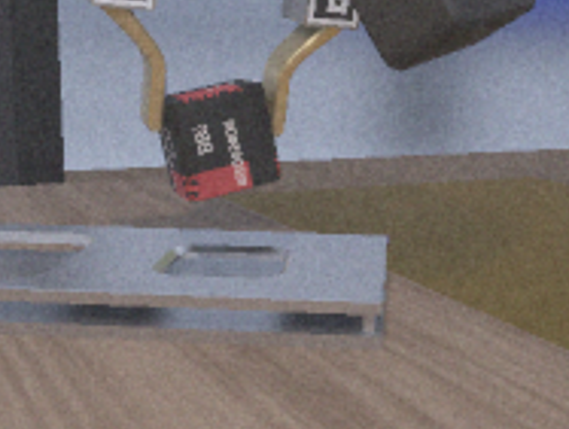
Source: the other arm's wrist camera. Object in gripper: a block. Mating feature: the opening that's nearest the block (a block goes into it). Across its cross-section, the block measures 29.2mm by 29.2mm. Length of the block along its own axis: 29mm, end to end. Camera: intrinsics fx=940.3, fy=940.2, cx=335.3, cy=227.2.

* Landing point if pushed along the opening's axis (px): [226, 258]
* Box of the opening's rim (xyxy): [152, 245, 290, 276]
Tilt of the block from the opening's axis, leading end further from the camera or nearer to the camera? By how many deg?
2 deg further
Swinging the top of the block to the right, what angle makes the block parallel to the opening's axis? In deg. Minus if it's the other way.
12
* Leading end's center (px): [226, 184]
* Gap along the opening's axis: 22.8 mm
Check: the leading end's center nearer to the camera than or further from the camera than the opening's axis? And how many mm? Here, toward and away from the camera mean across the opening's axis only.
Hard to tell from this view: somewhere between 2.0 mm nearer and 15.0 mm further. A closer look or another angle would help.
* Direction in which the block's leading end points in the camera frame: [0.19, 0.95, 0.26]
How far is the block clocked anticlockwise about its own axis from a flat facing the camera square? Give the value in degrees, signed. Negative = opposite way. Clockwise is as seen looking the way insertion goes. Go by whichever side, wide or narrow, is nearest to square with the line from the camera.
12
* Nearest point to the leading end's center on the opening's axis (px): [225, 186]
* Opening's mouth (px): [225, 260]
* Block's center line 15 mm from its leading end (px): [215, 136]
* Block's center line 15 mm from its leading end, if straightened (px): [226, 135]
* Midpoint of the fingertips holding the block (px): [211, 131]
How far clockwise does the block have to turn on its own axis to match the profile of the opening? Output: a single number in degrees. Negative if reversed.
25
